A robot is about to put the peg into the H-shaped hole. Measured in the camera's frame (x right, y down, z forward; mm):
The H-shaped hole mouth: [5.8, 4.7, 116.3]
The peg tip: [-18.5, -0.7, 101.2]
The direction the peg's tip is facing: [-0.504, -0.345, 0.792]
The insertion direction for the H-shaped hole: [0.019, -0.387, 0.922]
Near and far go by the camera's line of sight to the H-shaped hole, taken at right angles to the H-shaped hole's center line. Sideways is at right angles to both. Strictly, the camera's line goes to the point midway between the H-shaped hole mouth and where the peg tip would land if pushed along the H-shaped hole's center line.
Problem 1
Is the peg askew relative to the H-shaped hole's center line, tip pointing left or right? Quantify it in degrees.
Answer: Left, 30.9°
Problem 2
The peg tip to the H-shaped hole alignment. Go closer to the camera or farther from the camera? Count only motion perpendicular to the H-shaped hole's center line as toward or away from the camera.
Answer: Farther
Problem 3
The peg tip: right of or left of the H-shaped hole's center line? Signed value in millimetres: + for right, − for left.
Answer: -25.7
